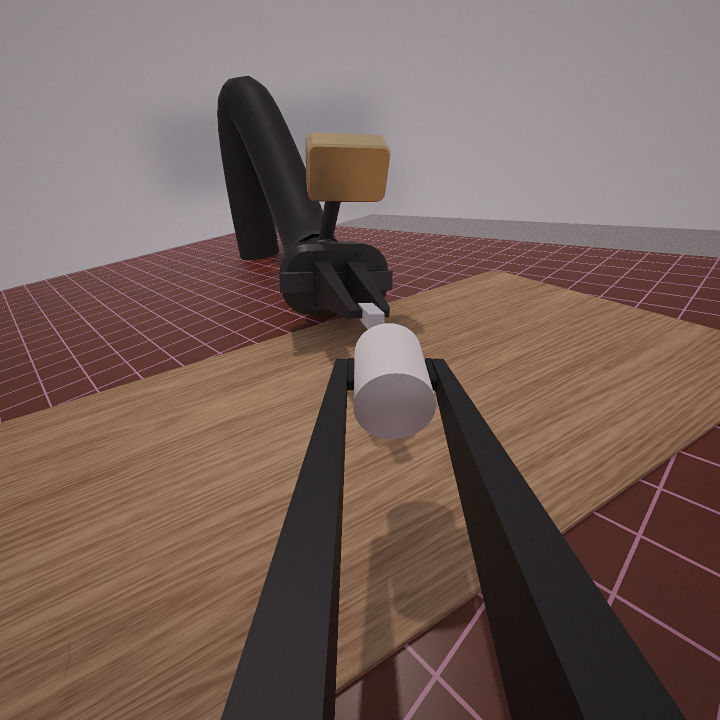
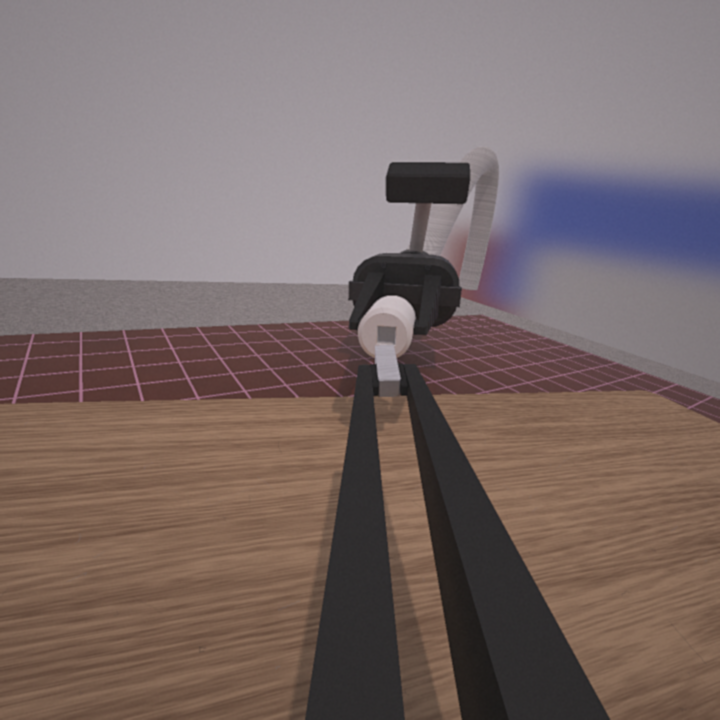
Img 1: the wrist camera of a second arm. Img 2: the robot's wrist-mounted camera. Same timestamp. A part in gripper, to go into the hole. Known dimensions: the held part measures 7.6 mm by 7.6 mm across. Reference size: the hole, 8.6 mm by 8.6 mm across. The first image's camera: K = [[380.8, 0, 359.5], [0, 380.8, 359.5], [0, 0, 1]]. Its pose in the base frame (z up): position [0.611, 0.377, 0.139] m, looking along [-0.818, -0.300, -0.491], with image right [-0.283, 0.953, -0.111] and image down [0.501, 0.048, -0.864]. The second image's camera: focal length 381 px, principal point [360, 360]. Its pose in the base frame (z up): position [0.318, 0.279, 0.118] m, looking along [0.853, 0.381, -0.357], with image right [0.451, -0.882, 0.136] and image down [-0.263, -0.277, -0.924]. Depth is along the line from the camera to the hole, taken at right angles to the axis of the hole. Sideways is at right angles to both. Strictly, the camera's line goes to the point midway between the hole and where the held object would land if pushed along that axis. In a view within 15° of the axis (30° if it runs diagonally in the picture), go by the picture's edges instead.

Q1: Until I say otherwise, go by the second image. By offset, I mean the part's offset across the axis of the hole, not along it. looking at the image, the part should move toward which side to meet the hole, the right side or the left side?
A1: the left side
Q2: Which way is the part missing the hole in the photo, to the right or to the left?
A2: It's missing it to the right.
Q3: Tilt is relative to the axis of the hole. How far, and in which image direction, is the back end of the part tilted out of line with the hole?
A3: 14° to the right
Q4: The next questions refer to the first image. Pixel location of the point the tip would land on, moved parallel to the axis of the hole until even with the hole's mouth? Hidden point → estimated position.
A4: [379, 350]
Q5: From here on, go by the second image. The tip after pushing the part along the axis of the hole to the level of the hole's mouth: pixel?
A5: [391, 335]
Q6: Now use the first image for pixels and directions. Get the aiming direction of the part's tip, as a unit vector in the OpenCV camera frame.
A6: [0.20, 0.33, -0.92]
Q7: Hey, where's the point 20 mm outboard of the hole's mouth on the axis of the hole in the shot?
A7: [382, 328]
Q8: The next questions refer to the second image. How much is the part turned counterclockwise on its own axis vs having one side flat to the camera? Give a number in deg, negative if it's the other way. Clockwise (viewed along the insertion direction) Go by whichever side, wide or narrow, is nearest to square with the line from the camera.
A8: -8
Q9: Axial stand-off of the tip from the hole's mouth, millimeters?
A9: 27.2 mm
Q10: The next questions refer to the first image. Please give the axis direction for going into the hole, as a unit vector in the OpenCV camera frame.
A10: [0.00, 0.51, -0.86]
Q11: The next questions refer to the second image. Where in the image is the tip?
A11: [384, 352]
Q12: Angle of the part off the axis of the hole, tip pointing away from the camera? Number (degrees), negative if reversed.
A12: -7
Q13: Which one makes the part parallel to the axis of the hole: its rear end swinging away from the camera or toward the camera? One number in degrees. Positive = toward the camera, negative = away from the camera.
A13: 7
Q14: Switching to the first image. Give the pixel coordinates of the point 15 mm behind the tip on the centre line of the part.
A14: [369, 314]
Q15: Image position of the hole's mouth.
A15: [384, 350]
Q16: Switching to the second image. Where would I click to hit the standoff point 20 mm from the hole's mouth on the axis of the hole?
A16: [380, 347]
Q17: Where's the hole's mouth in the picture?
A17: [386, 335]
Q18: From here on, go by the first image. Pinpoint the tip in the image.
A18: [376, 321]
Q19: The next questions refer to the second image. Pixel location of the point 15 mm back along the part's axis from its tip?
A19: [386, 372]
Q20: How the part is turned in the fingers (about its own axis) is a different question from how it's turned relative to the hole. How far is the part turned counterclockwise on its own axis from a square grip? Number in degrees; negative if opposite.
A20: 0
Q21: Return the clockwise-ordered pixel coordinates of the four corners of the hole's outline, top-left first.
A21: [377, 326], [395, 327], [394, 345], [376, 343]
